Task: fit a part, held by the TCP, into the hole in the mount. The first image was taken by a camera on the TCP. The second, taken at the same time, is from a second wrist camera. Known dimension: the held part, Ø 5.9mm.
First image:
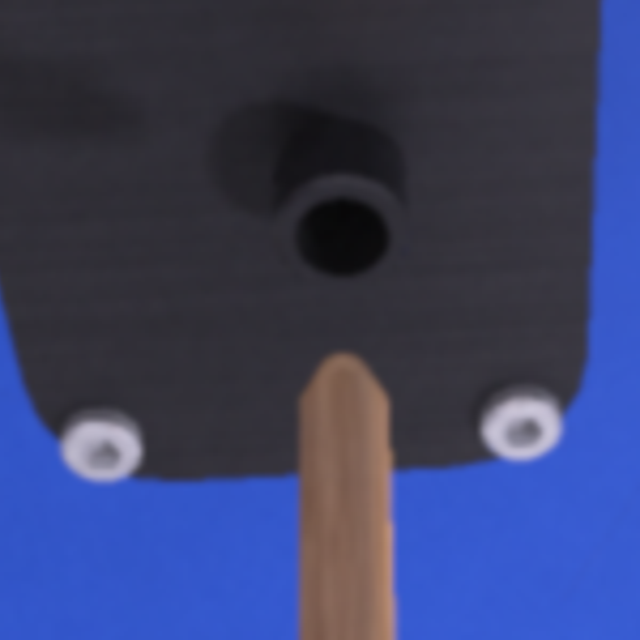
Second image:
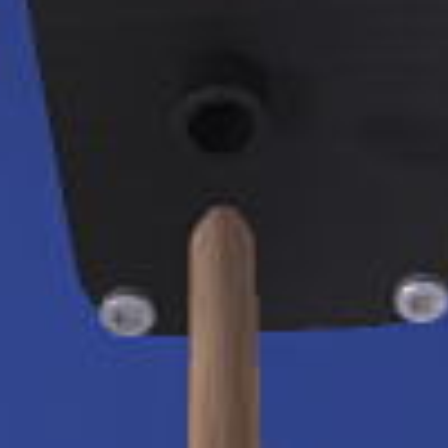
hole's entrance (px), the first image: (342,237)
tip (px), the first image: (343,372)
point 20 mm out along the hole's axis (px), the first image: (344,428)
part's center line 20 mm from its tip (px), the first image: (345,587)
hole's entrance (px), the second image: (222,128)
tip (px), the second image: (222,218)
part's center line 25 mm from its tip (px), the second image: (224,410)
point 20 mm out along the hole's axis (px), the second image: (222,255)
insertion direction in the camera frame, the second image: [-0.02, -0.81, 0.58]
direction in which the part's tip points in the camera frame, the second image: [-0.02, -0.81, 0.58]
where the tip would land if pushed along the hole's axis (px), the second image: (222,129)
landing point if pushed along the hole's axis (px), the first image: (342,237)
